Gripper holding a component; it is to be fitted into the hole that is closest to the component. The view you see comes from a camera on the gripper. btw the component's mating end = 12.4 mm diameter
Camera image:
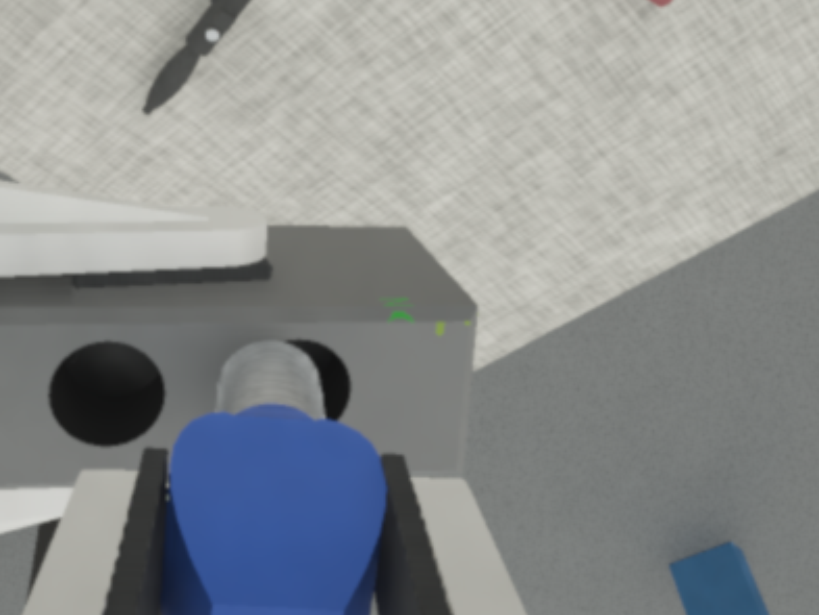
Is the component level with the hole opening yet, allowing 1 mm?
Yes
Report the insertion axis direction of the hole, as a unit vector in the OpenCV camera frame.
[-0.14, -0.23, 0.96]
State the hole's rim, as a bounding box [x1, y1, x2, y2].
[241, 339, 350, 441]
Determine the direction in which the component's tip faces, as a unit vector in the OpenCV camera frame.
[-0.06, -0.23, 0.97]
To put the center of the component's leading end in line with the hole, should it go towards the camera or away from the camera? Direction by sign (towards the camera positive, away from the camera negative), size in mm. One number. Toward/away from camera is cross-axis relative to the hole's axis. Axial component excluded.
-1.9
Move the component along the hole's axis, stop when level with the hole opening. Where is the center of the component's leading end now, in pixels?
(268, 384)
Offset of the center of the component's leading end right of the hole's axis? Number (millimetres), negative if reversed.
-3.1
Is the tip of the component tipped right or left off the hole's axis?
Right
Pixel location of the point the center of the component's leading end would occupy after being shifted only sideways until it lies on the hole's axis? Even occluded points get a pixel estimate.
(297, 393)
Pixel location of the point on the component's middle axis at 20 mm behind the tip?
(270, 474)
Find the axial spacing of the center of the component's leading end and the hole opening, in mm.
0.6 mm
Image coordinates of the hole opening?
(296, 391)
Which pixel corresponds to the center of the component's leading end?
(269, 386)
